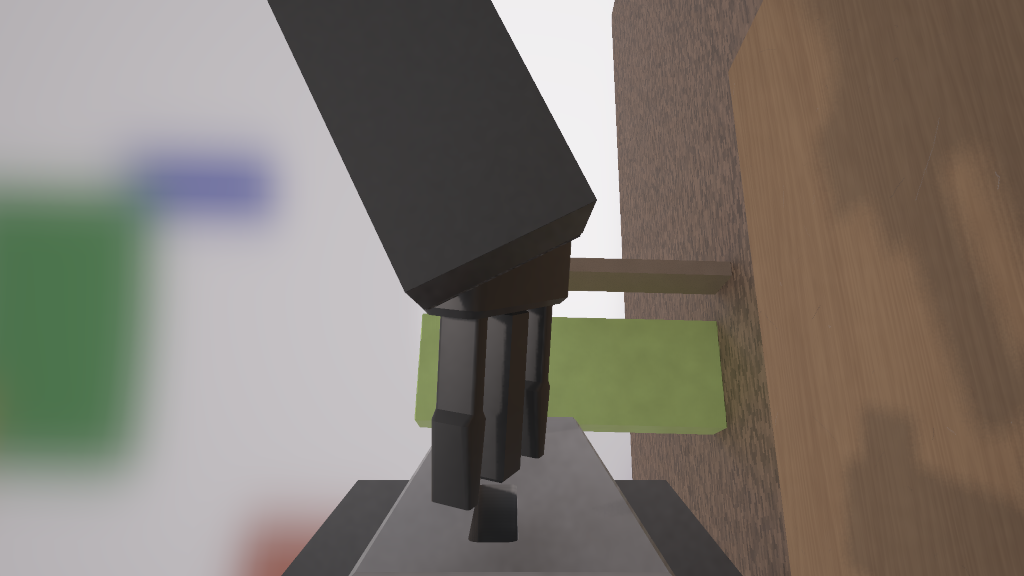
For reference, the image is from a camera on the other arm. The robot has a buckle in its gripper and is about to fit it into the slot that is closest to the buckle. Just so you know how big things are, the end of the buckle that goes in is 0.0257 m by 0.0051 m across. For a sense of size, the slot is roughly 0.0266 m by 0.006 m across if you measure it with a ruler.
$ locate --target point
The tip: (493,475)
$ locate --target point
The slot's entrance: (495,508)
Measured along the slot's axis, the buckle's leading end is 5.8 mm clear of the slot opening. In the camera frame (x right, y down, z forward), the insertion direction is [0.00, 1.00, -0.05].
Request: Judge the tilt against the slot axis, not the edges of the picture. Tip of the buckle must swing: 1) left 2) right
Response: 2
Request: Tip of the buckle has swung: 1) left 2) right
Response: 1
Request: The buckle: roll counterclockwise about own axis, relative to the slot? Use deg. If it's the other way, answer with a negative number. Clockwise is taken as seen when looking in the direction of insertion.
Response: -24.2
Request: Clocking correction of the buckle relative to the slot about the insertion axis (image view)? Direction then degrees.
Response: CCW 24.2 deg
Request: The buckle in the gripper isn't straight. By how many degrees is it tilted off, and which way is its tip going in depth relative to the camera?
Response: 7.0°, tip away from the camera
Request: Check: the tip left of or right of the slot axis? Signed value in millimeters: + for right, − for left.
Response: -0.3
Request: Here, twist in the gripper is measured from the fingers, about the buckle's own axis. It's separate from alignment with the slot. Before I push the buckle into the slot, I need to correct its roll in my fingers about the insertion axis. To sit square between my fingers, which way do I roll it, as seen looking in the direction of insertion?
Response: Counterclockwise
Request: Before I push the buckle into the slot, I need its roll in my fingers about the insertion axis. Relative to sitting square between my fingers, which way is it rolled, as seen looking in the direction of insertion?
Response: Clockwise
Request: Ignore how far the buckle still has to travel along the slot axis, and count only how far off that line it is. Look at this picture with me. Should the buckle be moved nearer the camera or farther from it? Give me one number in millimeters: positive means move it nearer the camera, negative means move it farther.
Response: -5.2 mm
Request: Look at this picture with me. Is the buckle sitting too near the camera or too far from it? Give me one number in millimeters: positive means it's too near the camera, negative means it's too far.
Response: +5.2 mm
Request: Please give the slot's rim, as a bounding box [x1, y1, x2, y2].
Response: [467, 484, 518, 542]
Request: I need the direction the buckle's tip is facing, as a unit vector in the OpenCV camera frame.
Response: [-0.06, 1.00, 0.07]
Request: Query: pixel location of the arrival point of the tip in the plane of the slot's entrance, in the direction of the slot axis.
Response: (493,520)
